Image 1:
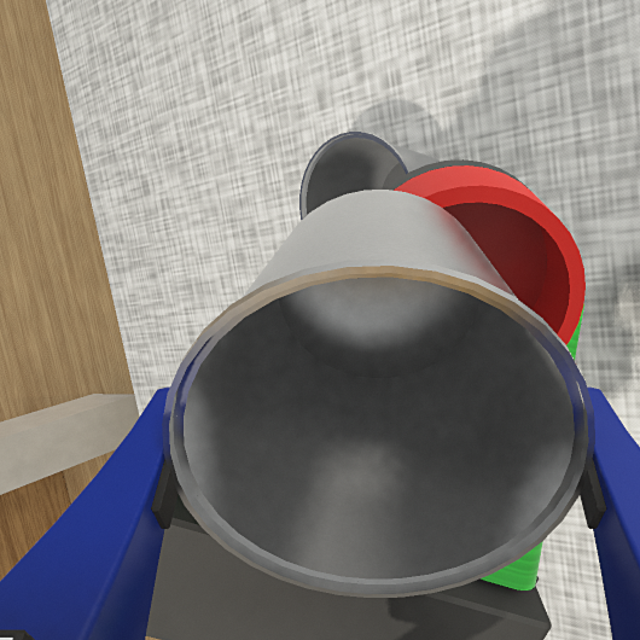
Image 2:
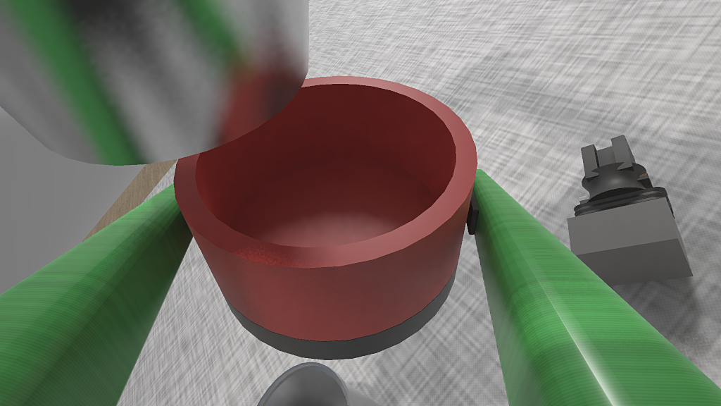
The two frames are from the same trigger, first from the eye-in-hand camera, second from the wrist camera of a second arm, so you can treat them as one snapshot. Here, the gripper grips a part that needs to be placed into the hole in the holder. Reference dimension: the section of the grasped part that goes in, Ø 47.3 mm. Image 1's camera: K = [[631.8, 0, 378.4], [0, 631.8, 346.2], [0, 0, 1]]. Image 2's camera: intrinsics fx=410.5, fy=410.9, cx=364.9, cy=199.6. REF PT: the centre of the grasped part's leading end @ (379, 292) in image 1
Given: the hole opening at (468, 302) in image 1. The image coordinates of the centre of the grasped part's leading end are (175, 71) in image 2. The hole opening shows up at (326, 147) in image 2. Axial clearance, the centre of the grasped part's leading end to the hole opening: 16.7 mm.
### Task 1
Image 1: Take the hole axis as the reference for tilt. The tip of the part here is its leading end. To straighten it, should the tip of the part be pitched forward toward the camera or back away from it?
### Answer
The tip should be pitched back away from the camera.
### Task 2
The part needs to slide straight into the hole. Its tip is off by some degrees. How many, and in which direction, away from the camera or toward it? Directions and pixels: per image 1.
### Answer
4 degrees, toward the camera.
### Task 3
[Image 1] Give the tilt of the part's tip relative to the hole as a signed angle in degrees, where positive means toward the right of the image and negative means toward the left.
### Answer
+3°
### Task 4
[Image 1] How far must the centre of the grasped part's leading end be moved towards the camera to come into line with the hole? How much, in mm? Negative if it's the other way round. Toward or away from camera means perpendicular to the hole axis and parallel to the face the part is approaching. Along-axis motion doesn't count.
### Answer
-15
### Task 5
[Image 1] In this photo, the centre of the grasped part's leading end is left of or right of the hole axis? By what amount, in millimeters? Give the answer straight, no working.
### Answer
20 mm left
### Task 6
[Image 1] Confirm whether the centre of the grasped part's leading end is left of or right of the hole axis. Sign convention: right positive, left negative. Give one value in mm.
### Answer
-20
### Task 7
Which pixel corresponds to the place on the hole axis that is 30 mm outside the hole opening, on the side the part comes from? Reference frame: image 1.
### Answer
(489, 357)
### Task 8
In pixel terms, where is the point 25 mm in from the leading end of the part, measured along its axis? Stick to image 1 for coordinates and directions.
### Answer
(379, 352)
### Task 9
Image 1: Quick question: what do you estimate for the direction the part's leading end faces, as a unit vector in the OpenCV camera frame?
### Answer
[0.00, -0.53, 0.85]
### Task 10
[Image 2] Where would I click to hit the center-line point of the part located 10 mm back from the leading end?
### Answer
(151, 15)
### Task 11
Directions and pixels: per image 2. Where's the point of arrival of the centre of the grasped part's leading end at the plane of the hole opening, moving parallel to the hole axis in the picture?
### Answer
(205, 147)
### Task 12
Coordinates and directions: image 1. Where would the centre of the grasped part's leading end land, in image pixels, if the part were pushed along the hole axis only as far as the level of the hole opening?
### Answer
(378, 267)
